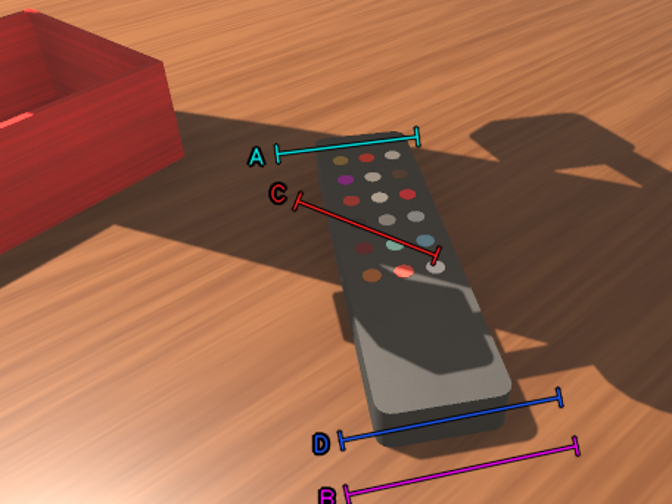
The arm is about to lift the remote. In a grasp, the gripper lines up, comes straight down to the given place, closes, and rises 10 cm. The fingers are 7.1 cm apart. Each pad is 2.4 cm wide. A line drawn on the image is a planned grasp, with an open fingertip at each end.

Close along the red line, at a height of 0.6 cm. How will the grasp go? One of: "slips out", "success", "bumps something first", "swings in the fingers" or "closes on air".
bumps something first
